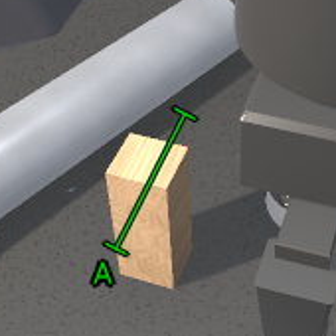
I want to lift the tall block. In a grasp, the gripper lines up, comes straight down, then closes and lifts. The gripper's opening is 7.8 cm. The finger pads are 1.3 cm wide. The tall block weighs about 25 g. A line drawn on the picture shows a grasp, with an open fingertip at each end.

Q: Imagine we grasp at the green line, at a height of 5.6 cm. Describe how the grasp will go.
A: It's held firmly, and lifts cleanly.
